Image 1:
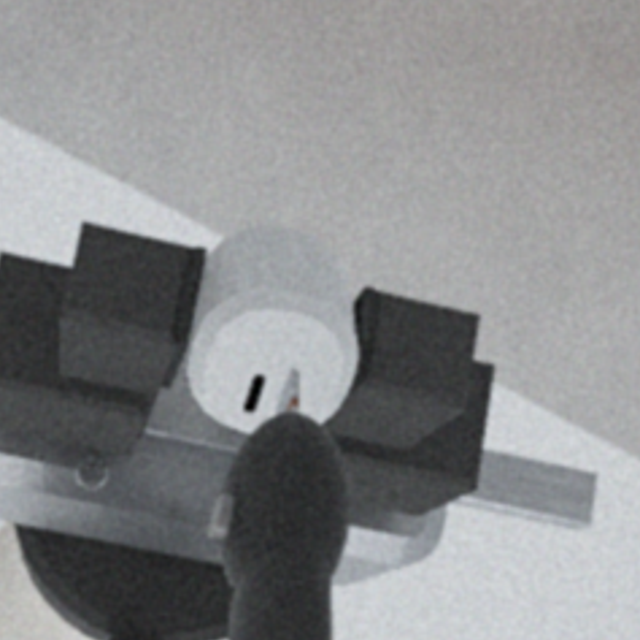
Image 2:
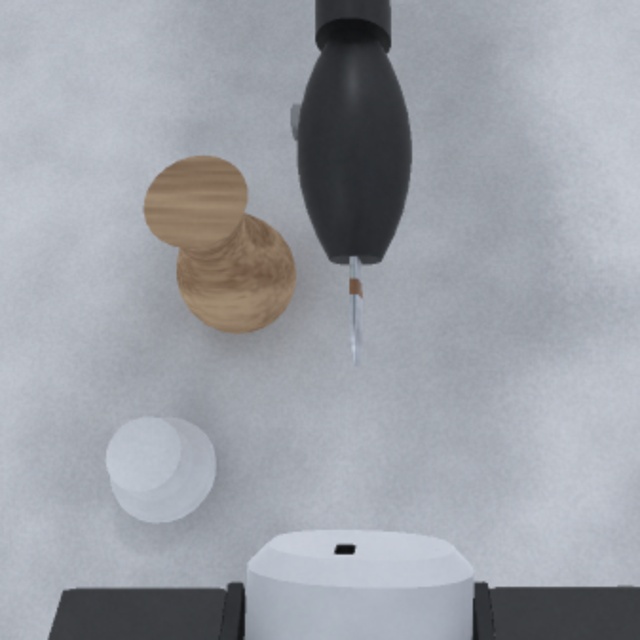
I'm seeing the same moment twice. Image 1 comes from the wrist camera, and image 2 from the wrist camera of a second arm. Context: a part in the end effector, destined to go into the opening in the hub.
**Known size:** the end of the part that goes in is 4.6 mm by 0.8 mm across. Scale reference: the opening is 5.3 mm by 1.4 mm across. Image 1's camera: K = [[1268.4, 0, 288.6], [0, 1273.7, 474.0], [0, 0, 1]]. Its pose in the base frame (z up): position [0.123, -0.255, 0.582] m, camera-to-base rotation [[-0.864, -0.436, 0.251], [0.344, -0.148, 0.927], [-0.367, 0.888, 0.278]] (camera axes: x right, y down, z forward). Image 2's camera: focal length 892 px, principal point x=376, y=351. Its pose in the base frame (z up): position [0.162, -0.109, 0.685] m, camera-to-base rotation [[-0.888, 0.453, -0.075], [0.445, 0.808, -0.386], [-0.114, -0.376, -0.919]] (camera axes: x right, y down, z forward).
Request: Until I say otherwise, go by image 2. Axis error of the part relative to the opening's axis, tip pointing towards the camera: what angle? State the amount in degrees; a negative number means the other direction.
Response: 0
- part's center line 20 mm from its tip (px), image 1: x=284, y=508
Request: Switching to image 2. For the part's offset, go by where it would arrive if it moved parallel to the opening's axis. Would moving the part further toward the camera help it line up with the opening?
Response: Yes
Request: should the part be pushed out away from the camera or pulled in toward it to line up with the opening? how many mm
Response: pulled in toward the camera, 12.4 mm
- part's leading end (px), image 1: x=288, y=378
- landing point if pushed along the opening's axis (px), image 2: x=351, y=527
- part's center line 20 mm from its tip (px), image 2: x=354, y=156
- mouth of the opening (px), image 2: x=345, y=549
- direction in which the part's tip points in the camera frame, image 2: [0.01, 1.00, -0.06]
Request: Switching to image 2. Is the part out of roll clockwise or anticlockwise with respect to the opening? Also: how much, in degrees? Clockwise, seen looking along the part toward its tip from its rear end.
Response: 4 degrees clockwise
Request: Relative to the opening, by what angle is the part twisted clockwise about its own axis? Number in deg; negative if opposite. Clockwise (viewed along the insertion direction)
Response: +4
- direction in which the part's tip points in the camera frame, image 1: [0.02, -0.60, 0.80]
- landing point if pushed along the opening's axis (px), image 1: x=285, y=299
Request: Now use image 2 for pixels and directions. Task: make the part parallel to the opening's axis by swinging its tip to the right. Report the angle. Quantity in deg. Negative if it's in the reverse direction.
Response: -3
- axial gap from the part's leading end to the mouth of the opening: 1.50 cm
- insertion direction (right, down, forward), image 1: [-0.02, -0.61, 0.79]
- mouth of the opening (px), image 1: x=254, y=394
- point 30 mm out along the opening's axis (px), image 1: x=255, y=576
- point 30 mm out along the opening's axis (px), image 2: x=358, y=173
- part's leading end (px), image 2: x=356, y=366
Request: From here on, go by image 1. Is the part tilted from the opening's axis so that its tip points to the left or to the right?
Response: right
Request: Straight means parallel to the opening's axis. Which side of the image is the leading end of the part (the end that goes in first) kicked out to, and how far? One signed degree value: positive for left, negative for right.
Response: -2°
